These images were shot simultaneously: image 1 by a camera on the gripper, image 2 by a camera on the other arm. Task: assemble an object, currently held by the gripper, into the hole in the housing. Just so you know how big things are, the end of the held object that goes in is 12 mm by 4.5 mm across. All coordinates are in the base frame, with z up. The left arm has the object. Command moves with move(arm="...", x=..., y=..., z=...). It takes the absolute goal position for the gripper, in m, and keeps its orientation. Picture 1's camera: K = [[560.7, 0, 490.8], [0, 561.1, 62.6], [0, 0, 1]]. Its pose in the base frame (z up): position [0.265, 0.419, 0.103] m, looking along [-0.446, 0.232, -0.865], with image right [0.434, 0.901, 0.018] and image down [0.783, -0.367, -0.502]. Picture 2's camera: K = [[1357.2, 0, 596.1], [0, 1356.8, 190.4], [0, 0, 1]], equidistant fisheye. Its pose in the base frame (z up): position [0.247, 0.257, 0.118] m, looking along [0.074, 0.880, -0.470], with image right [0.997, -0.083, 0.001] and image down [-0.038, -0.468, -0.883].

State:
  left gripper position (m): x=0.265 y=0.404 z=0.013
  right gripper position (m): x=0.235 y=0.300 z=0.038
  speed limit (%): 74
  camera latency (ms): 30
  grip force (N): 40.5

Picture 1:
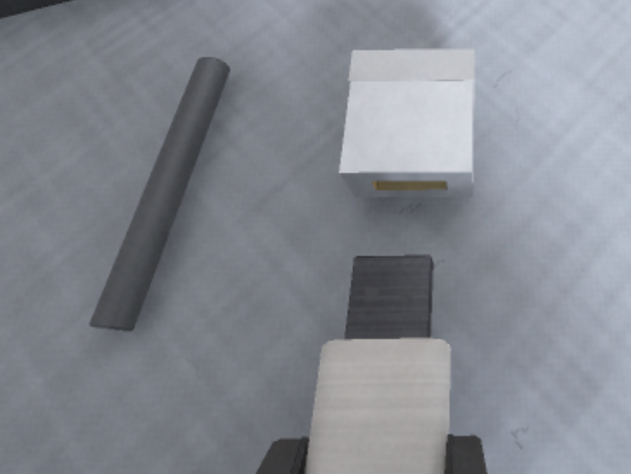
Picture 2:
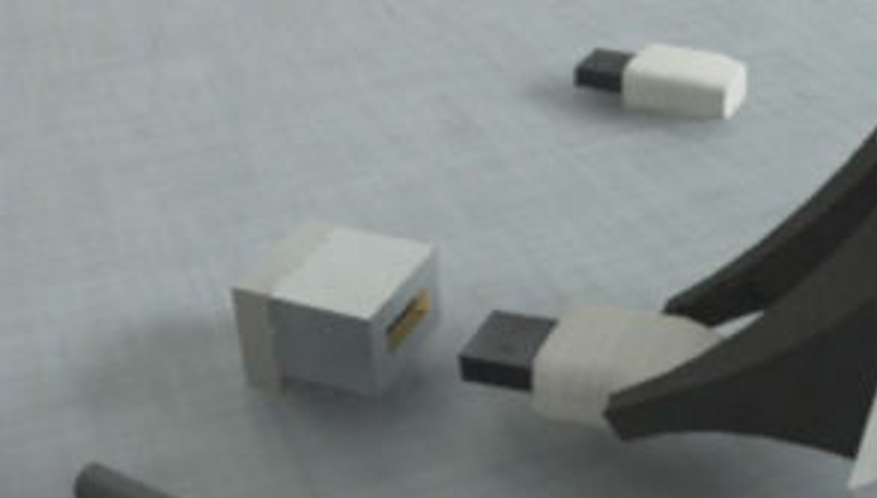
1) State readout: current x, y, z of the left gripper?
x=0.265 y=0.404 z=0.013
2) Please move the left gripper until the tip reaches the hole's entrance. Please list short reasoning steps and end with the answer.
Now at x=0.265 y=0.404 z=0.013
Move by x=-0.010 y=0.007 z=0.000
x: 0.265 - 0.010 = 0.255
y: 0.404 + 0.007 = 0.411
z: 0.013 + 0.000 = 0.013
Answer: move(arm="left", x=0.255, y=0.411, z=0.013)
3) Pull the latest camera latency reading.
30 ms
